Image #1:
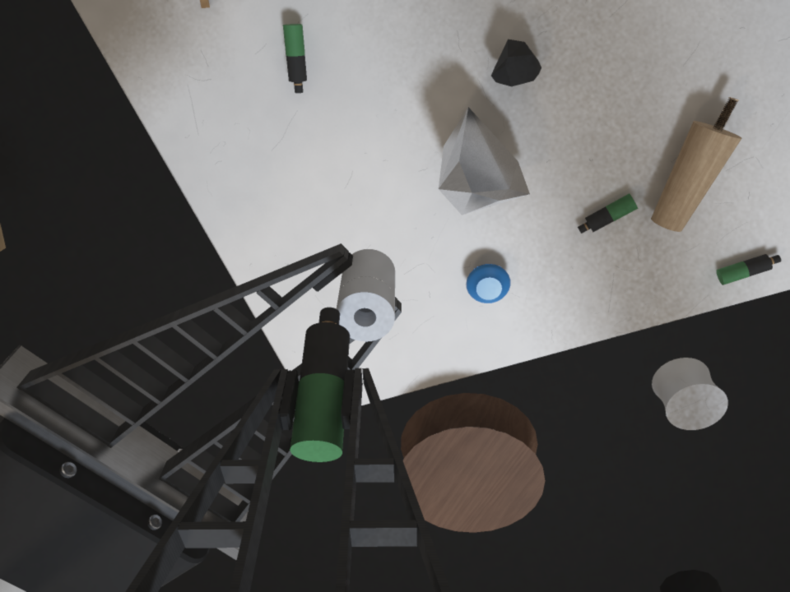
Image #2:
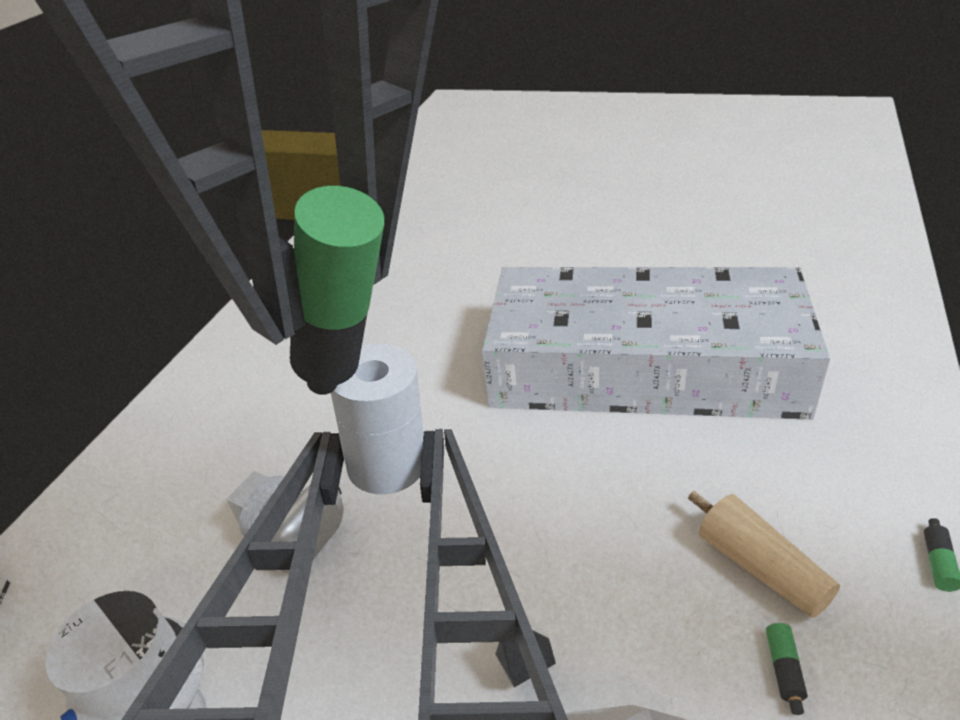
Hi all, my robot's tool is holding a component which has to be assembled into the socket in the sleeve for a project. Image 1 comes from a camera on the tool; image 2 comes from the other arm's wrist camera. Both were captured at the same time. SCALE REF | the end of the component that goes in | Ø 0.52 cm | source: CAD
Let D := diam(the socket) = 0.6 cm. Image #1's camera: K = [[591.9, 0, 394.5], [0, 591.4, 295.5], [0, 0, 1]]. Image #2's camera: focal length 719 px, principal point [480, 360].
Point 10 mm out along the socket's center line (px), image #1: [362, 340]
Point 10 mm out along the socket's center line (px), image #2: [365, 324]
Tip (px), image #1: [330, 312]
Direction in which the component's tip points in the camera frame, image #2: [-0.23, 0.60, 0.77]
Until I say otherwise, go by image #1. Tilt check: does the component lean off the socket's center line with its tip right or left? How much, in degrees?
2.7 degrees left
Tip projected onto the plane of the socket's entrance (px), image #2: [323, 390]
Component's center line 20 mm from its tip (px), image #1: [323, 380]
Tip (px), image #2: [322, 383]
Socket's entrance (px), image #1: [365, 317]
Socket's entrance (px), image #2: [372, 370]
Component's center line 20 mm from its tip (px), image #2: [330, 305]
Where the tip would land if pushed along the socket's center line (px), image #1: [330, 309]
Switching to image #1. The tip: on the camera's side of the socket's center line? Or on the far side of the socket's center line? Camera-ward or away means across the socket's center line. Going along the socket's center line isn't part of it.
Camera's side
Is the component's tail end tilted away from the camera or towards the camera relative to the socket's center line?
Away
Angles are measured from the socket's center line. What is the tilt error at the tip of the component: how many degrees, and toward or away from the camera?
19.5° toward the camera
